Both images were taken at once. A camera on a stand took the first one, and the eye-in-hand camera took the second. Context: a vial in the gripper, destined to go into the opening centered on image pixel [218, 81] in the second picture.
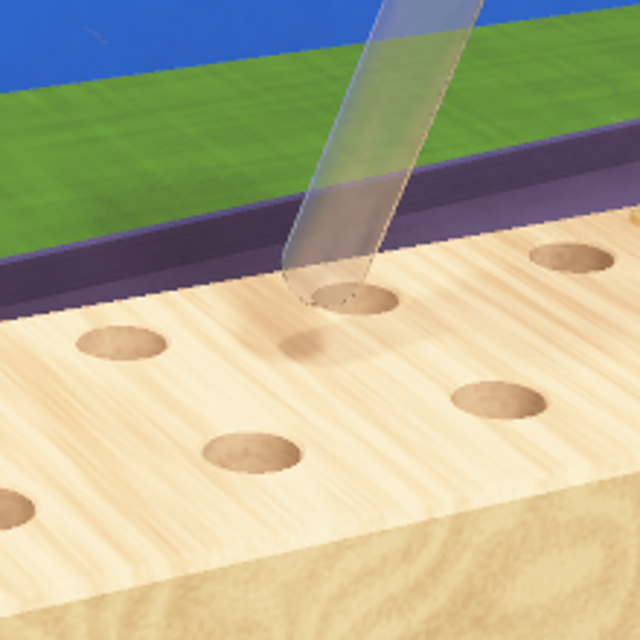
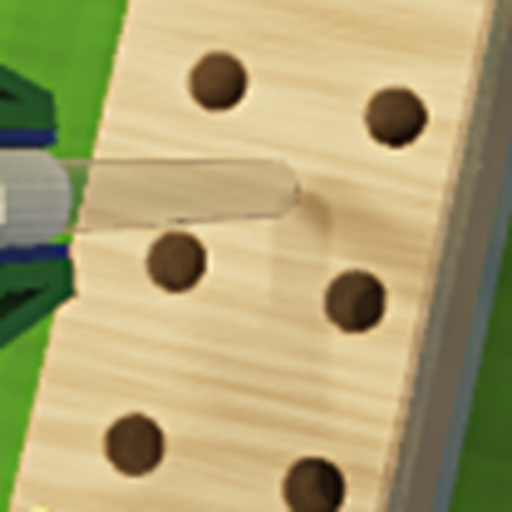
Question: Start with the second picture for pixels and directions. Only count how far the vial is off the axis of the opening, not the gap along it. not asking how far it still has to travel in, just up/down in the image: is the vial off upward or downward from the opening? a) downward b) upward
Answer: a
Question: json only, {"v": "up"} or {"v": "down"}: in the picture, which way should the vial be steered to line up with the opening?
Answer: {"v": "up"}
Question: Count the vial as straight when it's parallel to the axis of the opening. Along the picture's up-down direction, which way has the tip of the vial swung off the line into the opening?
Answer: Upward
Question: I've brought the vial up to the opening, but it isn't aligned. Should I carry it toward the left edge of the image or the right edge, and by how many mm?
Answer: The left edge, 10.8 mm
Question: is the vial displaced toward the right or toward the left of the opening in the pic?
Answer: toward the right
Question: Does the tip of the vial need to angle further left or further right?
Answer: Further left
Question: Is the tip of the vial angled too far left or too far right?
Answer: Too far right
